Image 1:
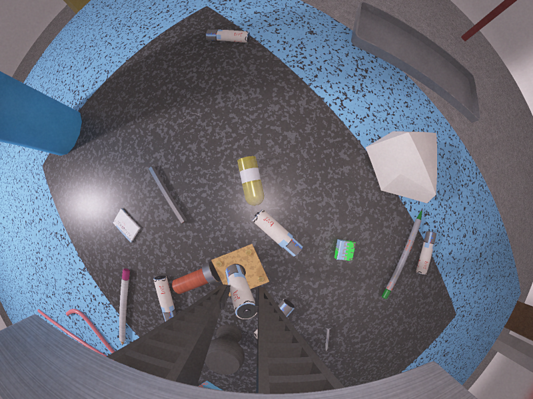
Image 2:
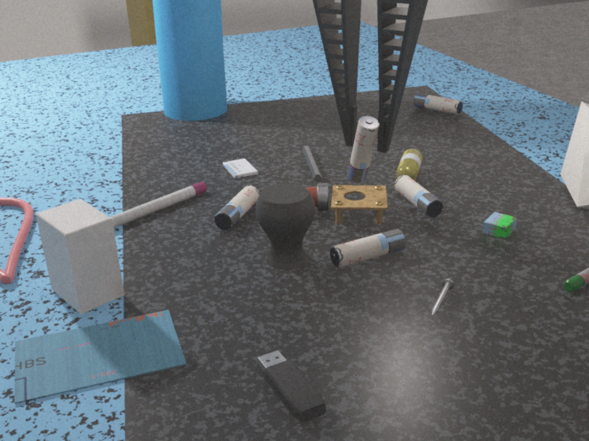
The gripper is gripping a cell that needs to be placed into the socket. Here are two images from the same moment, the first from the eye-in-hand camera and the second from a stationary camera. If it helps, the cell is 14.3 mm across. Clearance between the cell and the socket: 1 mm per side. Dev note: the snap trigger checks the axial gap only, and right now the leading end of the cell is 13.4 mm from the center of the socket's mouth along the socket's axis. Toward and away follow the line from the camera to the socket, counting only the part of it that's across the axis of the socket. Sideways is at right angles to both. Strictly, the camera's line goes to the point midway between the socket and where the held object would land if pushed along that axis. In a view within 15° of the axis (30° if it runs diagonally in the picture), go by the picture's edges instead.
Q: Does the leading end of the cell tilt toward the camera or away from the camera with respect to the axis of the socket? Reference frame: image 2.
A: away
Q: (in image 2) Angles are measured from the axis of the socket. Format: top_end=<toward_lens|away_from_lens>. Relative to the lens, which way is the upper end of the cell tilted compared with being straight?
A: top_end=toward_lens
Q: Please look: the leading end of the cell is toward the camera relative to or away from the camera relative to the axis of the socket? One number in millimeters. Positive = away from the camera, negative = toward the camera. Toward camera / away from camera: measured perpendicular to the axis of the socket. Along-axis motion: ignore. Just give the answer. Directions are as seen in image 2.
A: 5.0
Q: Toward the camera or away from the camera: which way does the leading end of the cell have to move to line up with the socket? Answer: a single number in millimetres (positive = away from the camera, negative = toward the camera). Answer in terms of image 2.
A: -5.0
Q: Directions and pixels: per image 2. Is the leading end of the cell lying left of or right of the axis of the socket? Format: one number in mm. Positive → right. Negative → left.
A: 1.5
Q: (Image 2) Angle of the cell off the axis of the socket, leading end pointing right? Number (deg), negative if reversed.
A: -9
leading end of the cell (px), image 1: (233, 271)
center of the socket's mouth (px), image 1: (236, 272)
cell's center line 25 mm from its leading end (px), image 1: (239, 289)
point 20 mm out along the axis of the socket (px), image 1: (233, 280)
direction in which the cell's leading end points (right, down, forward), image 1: [-0.29, -0.21, 0.93]
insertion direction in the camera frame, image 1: [-0.02, 0.02, 1.00]
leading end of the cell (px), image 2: (356, 176)
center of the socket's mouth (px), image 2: (354, 195)
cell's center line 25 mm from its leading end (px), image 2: (362, 150)
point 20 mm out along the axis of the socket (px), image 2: (354, 170)
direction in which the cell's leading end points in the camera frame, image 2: [-0.10, 0.69, 0.72]
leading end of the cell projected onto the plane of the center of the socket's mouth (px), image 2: (356, 192)
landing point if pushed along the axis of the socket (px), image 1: (235, 266)
